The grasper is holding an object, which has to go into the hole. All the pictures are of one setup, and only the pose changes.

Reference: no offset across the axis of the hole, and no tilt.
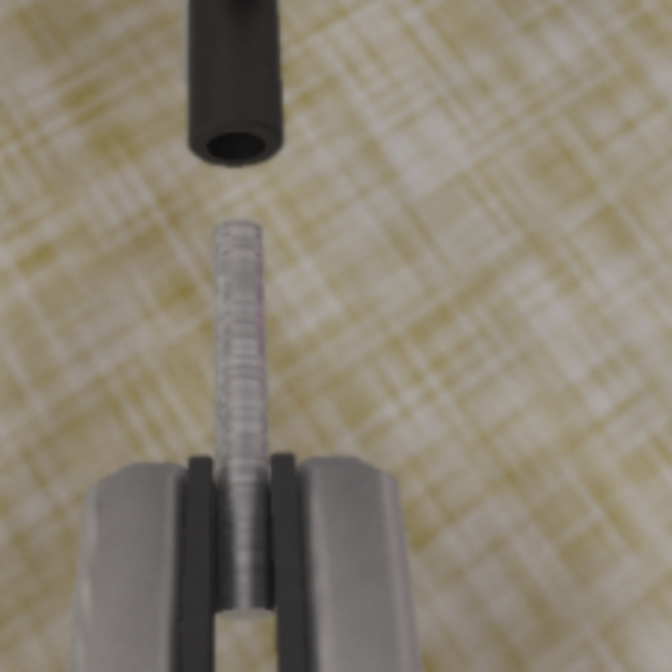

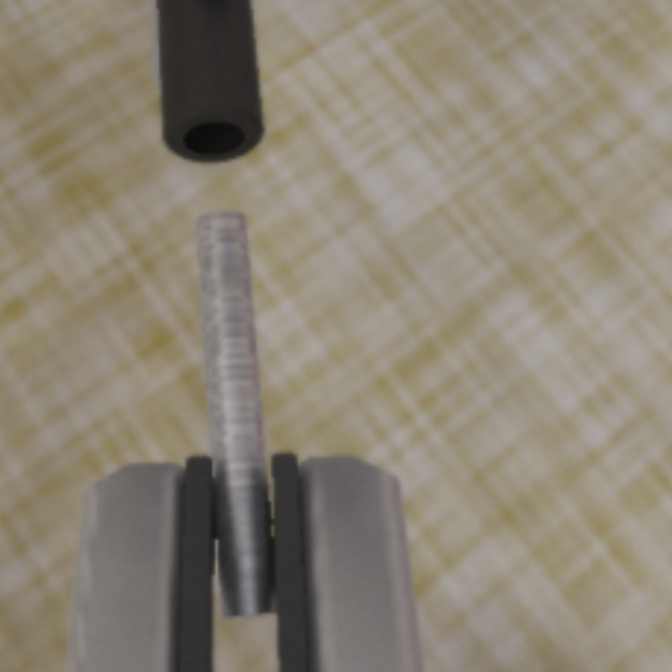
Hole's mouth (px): [214, 138]

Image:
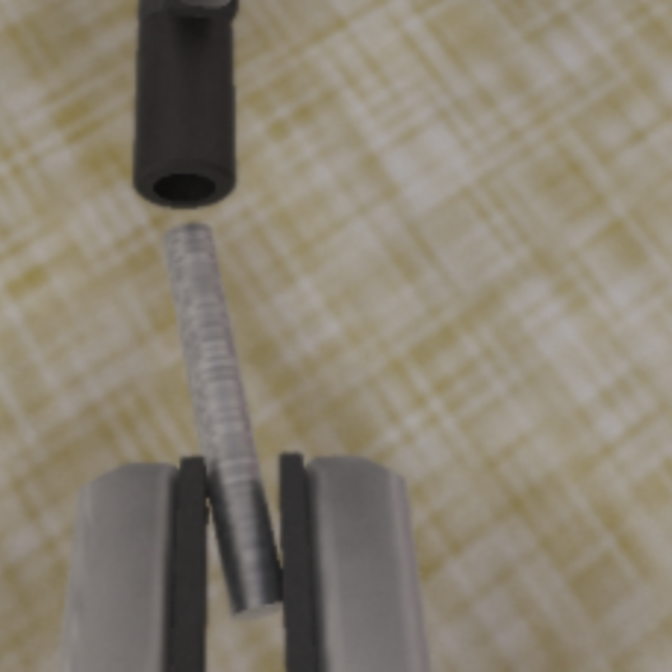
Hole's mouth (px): [184, 188]

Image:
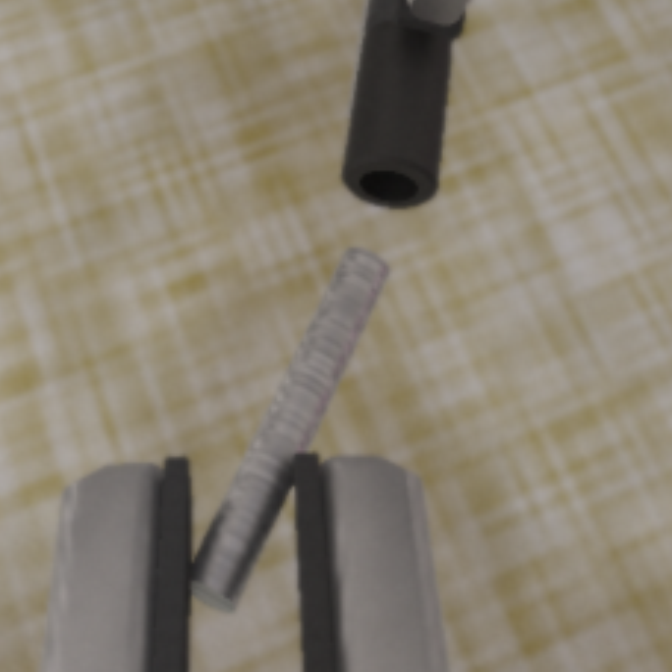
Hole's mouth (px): [388, 186]

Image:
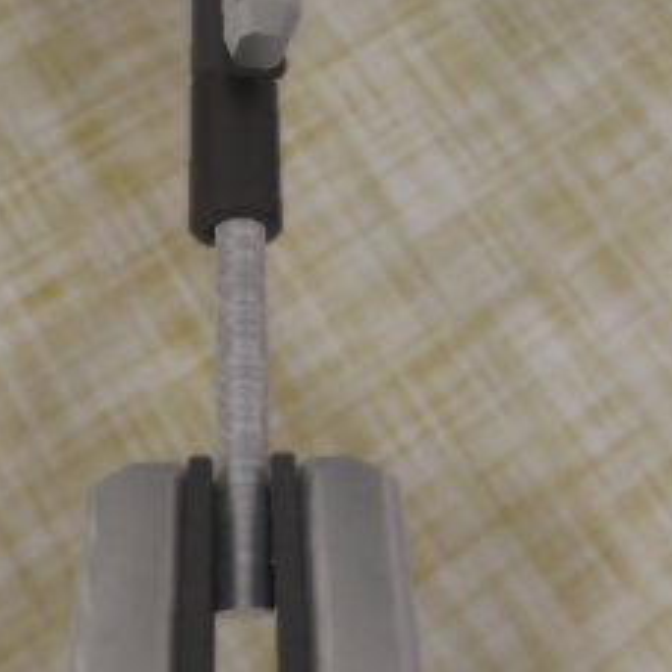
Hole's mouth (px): [235, 232]

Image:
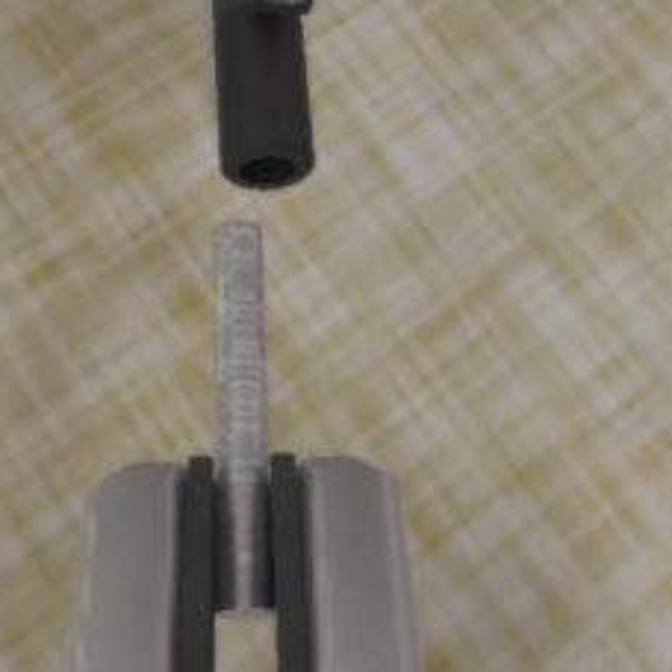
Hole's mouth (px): [267, 170]

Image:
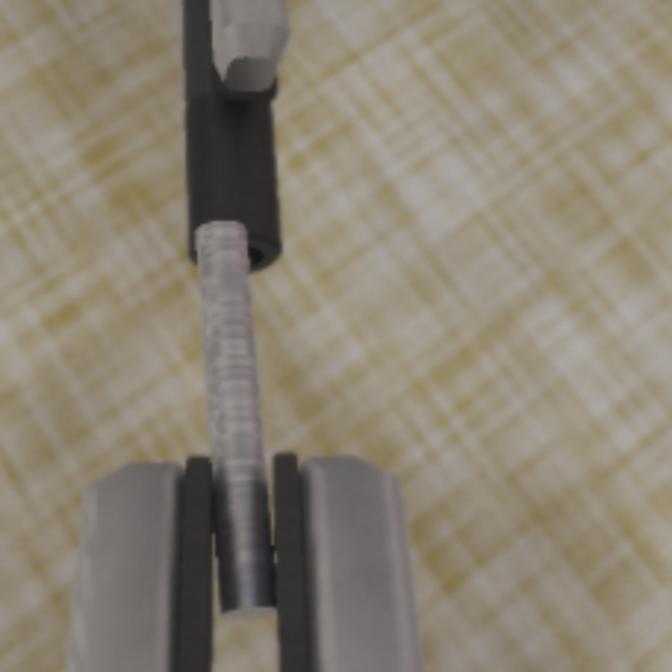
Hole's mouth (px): [235, 257]

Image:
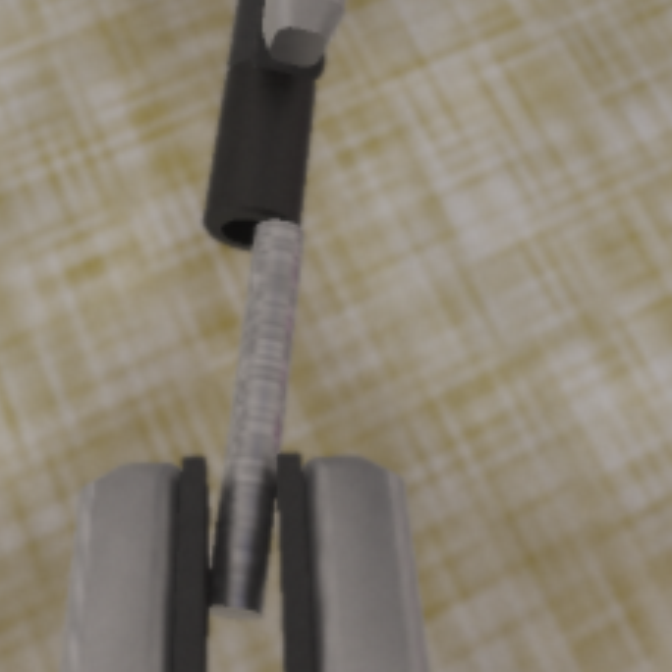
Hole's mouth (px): [250, 232]
